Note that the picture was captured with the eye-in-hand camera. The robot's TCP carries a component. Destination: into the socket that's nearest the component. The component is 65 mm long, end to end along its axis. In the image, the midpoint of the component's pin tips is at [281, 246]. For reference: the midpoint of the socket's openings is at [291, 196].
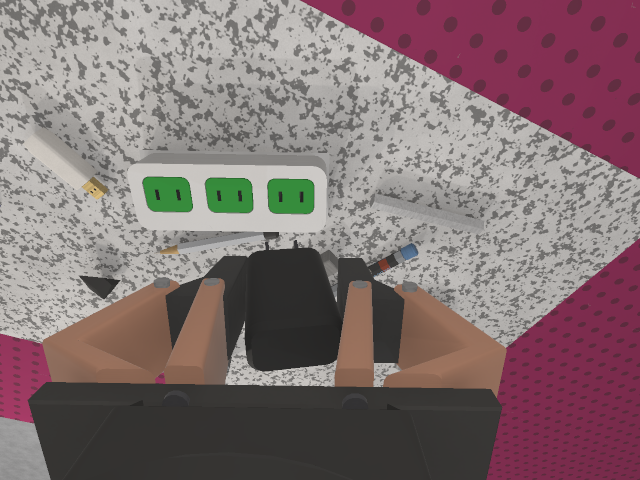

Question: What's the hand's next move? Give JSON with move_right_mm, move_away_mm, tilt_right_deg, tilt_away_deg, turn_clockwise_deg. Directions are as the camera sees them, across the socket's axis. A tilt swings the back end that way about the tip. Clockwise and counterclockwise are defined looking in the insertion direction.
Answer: {"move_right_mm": -0.2, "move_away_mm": 0.0, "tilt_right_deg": -9, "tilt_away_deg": 2, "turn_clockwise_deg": 0}

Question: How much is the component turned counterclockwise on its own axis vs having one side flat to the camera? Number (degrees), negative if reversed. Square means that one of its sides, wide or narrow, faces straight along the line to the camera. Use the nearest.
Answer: -6
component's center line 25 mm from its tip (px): [285, 276]
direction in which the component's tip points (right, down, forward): [-0.16, -0.45, 0.88]
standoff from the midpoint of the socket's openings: 63 mm
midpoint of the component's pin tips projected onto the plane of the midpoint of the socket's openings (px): [291, 196]
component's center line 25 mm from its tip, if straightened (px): [275, 277]
